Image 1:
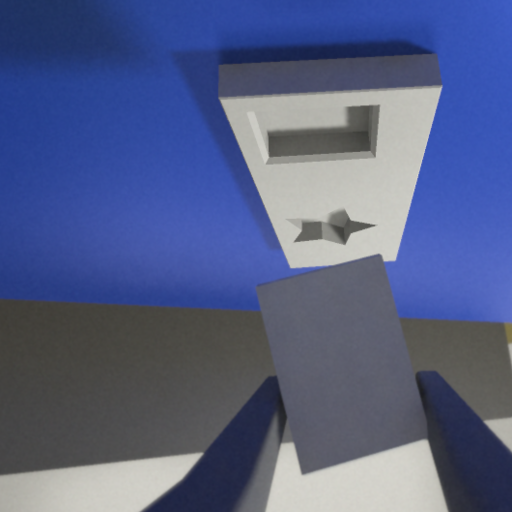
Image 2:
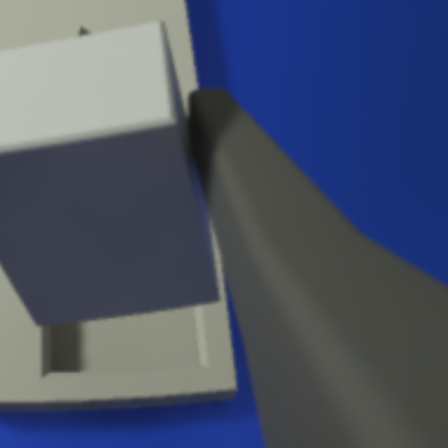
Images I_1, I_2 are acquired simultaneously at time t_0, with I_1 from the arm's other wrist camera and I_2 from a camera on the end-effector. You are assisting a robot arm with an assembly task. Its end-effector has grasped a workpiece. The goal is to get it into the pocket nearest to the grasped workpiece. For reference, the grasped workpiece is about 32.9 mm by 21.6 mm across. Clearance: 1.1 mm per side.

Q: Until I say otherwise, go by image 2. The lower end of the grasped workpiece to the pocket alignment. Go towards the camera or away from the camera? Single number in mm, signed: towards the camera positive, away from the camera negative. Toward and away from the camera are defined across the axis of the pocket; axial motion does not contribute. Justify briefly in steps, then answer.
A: Image 2: leading end at [126, 268], pocket at [122, 321]
Image 1: leading end at [320, 273], pocket at [317, 137]
Let g be the gap along the axis, d the offset away from image 2's camera, and s the offset to the right in image 2
s ≈ 1.4 mm
In image 2 it looks 9.9 mm out along the axis: 0.3 g + 0.95 d - 0.01 s = 9.9
In image 1 it looks 35.6 mm out along the axis: 0.81 g + 0.58 d + 0.02 s = 35.6
Solving: g = 47.1 mm, d = -4.4 mm
So: -4.4
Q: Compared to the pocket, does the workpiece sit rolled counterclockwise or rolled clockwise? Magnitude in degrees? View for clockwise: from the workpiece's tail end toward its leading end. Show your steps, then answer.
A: Across its leading end, its midline runs from [43, 279] to [211, 254]
Matched to the pocket, that would run from [43, 279] to [211, 254]
So it's rolled about 0°
So: 0 degrees
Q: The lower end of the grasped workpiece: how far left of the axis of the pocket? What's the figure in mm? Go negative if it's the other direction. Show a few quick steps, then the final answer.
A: Leading end at [126, 268], pocket at [122, 321]
Gap along the axis ≈ 47.1 mm
Pushed straight in, it lands at [128, 338]
Its miss has a component of 5.9 px right
Scale that way ≈ 4.24 px/mm
Offset = 5.9 / 4.24 = 1.4 mm
So: -1.4
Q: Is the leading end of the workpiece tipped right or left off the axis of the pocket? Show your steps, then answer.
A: Leading end at [126, 268]
30 mm back along its center line: [86, 167]
If it were straight, that would be at [123, 198]
The difference has a component of 35.2 px left
At about 6.48 px/mm, that's 35.2 / 6.48 = 5.4 mm
Its tail end leans asin(5.4 / 30) = 10° that way, so its leading end points right
So: right
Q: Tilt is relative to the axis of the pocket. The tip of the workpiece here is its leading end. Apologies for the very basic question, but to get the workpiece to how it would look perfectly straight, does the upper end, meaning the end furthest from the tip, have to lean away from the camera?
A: No
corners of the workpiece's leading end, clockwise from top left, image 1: [257, 284], [378, 253], [372, 263], [270, 289]
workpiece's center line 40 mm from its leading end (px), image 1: [357, 415]
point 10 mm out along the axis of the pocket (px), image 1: [319, 164]
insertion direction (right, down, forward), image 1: [-0.08, -0.95, 0.30]
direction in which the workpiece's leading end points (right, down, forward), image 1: [-0.26, -0.96, 0.07]
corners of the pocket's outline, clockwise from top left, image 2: [47, 279], [191, 271], [200, 362], [49, 371]
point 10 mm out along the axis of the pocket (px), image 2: [121, 308]
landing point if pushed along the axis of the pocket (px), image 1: [311, 128]
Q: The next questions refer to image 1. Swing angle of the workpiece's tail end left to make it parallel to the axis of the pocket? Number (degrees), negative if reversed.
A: 11
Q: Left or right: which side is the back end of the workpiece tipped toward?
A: Right
